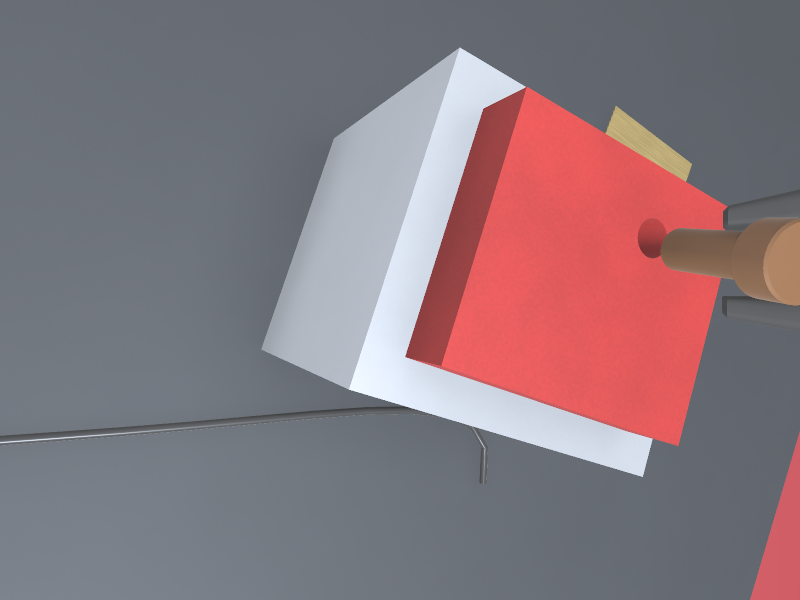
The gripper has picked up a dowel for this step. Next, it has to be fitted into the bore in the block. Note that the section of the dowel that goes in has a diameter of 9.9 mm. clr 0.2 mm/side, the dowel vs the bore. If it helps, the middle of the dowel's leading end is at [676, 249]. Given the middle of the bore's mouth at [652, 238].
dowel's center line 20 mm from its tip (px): [740, 255]
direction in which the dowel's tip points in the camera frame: [-0.20, -0.15, 0.97]
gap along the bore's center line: 11.1 mm
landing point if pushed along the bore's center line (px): [639, 251]
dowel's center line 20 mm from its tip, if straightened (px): [757, 243]

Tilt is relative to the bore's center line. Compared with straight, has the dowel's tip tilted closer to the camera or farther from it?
Farther from the camera.

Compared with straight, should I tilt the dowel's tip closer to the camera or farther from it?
Closer to the camera.

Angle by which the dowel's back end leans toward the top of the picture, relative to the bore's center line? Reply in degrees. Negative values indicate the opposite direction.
-6

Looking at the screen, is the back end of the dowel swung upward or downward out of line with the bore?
downward

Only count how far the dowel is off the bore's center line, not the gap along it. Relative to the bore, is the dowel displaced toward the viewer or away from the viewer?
Toward the viewer

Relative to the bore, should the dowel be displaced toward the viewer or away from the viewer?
Away from the viewer
